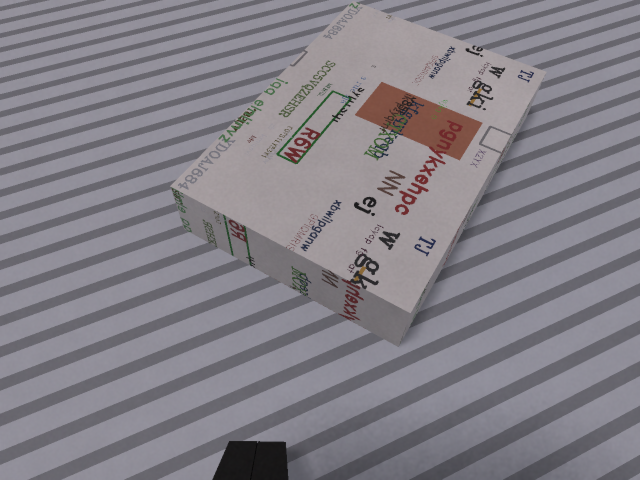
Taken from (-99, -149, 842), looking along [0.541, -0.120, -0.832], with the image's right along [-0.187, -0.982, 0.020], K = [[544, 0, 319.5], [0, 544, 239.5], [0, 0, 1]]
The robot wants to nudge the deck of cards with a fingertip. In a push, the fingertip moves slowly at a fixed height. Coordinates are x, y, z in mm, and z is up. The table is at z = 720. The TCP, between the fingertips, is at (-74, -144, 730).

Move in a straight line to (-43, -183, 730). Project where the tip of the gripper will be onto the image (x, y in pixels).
(411, 286)

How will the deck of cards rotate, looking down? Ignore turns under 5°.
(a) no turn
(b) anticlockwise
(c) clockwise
b

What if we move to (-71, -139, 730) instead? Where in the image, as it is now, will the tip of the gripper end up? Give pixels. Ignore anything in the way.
(233, 444)
